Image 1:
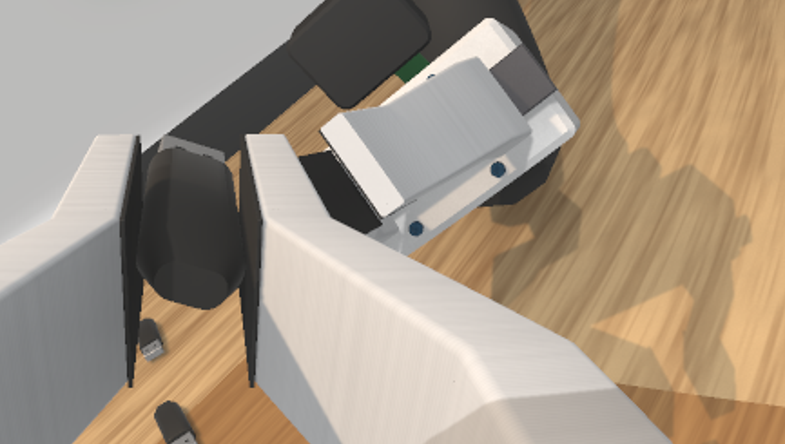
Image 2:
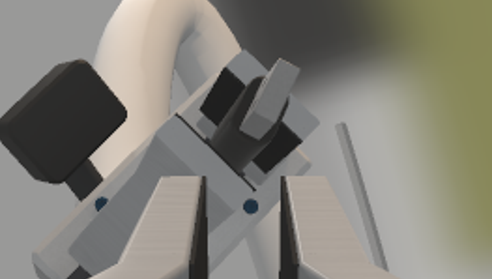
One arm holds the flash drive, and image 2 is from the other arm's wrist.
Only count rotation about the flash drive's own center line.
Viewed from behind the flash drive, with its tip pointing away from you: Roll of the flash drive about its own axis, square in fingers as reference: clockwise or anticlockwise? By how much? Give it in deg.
Clockwise, 18°
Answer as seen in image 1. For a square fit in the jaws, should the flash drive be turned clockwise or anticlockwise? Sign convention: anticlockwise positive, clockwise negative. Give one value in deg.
+18
